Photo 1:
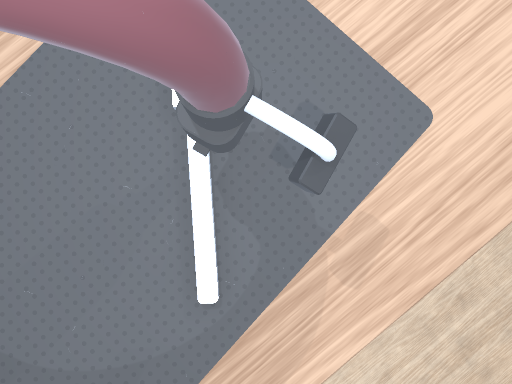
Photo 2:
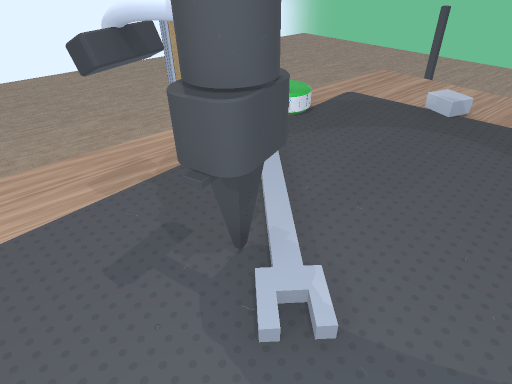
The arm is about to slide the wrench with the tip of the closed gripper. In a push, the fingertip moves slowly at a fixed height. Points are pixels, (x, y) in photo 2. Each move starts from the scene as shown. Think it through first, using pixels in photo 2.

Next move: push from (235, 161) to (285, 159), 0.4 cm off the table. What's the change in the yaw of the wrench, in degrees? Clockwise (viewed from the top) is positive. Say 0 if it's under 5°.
Center of mass: (278, 215)
Looking along the push, its line passes 11.7 cm left of the center of mass.
Pushing on the left turns it clockwise.
Answer: 12

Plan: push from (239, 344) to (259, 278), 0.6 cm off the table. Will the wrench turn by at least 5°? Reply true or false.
Center of mass: (278, 215)
The line of the push goes through the center of mass.
That leaves almost no lever to turn it.
Answer: false

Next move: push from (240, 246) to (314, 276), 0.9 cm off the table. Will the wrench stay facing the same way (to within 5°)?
Center of mass: (278, 215)
Looking along the push, its line passes 5.6 cm right of the center of mass.
Pushing on the right turns it counterclockwise.
Answer: No

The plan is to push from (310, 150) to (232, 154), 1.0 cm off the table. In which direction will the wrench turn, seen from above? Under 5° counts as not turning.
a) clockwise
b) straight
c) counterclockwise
Center of mass: (278, 215)
Looking along the push, its line passes 12.7 cm right of the center of mass.
Pushing on the right turns it counterclockwise.
Answer: c

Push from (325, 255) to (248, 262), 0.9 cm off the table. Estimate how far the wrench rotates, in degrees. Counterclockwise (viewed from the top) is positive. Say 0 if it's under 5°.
Center of mass: (278, 215)
Looking along the push, its line passes 6.1 cm left of the center of mass.
Pushing on the left turns it clockwise.
Answer: -17
